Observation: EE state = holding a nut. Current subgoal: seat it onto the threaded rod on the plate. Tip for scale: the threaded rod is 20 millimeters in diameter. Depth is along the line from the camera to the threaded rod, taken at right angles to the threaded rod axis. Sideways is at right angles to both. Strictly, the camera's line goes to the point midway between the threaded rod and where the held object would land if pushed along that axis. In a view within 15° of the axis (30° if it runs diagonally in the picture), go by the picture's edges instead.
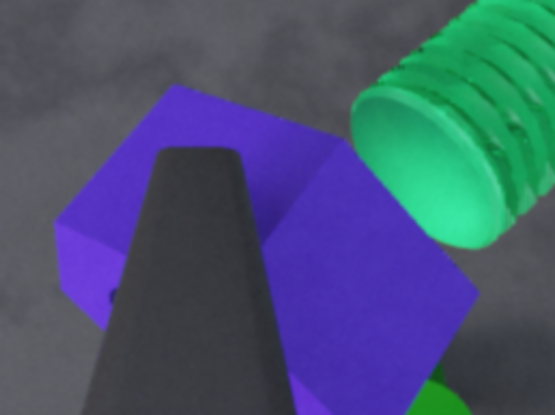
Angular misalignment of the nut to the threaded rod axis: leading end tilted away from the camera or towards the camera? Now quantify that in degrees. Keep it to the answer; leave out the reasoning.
Away, 1°
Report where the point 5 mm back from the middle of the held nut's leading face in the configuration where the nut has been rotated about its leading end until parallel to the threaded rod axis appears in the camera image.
[266, 253]
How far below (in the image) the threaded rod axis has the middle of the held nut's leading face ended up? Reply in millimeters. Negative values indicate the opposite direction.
-3.6
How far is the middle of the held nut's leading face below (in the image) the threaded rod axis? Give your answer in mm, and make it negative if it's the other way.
-3.6
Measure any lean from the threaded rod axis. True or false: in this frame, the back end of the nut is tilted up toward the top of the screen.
False
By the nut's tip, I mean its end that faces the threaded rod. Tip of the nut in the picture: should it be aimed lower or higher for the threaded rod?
lower
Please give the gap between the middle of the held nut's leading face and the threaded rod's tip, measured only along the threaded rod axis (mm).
12.6 mm
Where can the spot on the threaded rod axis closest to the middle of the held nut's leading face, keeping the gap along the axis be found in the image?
[329, 249]
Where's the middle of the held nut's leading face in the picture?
[304, 221]
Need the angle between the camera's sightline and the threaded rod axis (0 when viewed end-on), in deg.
61°
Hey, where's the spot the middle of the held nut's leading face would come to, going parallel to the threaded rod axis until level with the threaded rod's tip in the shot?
[394, 146]
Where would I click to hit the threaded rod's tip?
[418, 172]
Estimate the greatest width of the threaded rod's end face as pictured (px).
186 px
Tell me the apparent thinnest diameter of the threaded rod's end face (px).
89 px
